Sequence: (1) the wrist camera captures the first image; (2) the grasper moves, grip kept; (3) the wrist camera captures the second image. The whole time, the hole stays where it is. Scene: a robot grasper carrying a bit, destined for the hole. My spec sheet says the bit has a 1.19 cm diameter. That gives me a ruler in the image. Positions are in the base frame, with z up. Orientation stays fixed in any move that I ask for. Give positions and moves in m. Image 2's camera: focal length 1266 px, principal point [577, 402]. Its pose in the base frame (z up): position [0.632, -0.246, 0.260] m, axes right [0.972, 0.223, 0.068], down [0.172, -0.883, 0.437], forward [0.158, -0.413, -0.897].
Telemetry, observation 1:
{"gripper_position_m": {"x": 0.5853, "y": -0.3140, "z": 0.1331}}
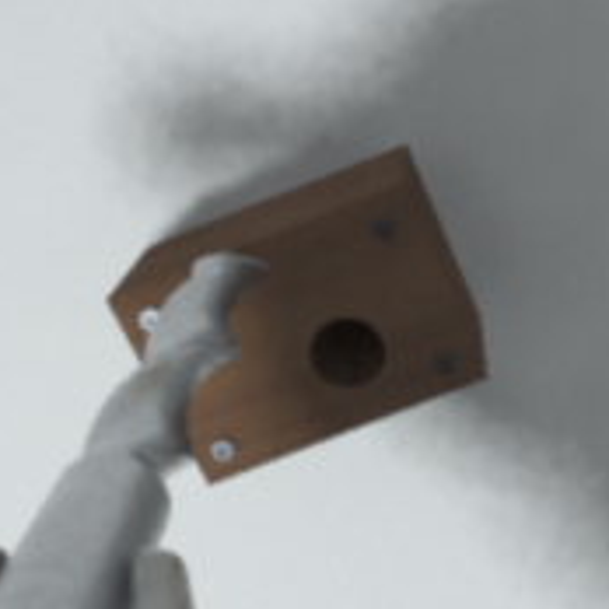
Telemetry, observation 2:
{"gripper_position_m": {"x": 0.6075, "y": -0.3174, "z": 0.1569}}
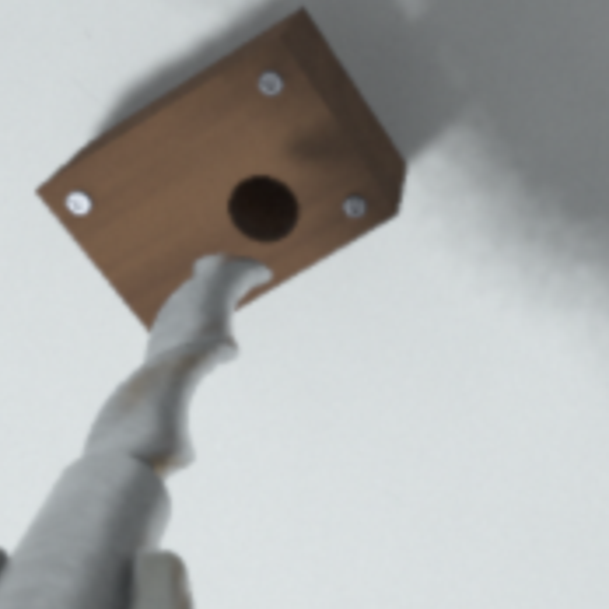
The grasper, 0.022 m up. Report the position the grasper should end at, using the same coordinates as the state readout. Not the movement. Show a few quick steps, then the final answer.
Now at {"x": 0.6075, "y": -0.3174, "z": 0.1569}
Move by {"x": 0.0000, "y": 0.0000, "z": 0.0220}
x: 0.6075 + 0.0000 = 0.6075
y: -0.3174 + 0.0000 = -0.3174
z: 0.1569 + 0.0220 = 0.1789
Final answer: {"x": 0.6075, "y": -0.3174, "z": 0.1789}
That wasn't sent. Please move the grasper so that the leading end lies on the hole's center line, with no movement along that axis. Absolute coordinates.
{"x": 0.6074, "y": -0.3174, "z": 0.1569}
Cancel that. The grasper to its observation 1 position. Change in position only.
{"x": -0.0222, "y": 0.0034, "z": -0.0238}
